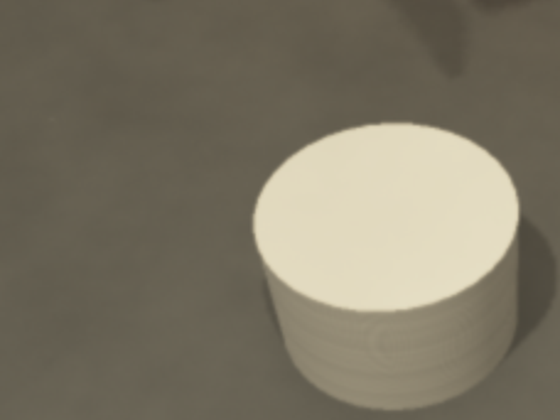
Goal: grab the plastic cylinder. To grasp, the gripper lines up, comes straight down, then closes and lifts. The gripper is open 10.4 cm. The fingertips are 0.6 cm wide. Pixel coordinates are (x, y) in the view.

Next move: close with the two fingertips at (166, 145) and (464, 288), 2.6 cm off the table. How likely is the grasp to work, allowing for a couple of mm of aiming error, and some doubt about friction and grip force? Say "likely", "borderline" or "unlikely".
unlikely
